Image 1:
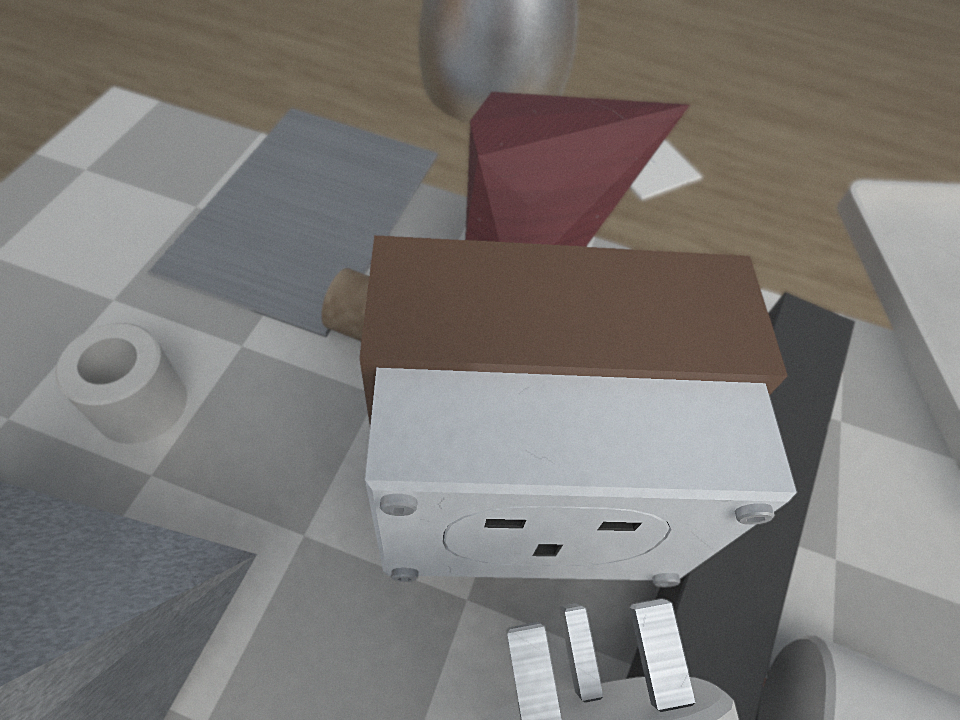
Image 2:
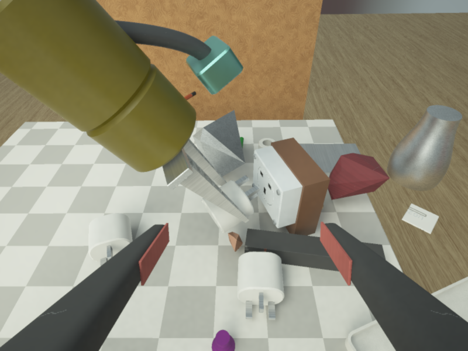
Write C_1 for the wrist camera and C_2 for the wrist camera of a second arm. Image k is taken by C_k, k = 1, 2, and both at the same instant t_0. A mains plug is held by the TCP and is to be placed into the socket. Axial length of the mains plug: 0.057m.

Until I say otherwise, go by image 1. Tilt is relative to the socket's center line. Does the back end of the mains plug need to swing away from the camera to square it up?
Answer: No
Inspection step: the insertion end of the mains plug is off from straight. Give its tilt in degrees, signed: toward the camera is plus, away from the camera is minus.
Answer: 16.8°
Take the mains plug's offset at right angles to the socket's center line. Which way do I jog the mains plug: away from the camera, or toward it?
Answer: away
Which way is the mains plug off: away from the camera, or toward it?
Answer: toward
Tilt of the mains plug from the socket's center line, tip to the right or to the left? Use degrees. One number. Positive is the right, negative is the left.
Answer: -7.4
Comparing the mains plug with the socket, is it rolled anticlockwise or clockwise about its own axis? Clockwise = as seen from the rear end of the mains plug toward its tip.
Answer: Anticlockwise
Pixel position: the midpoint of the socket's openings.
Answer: (553, 539)
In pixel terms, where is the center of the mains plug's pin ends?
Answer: (577, 609)
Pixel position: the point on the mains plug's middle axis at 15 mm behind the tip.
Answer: (595, 697)
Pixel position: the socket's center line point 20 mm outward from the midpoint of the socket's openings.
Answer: (560, 647)
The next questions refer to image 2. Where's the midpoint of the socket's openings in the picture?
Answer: (265, 186)
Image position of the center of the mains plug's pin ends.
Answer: (254, 188)
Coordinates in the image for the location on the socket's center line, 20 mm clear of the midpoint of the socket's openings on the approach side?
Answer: (248, 190)
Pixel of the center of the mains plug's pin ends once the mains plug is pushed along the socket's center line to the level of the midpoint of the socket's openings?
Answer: (266, 185)
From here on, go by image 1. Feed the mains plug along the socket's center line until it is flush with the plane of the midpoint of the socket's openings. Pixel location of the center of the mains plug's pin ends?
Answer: (571, 534)
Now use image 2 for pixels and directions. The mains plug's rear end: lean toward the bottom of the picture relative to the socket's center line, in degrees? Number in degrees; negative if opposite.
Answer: 17.9
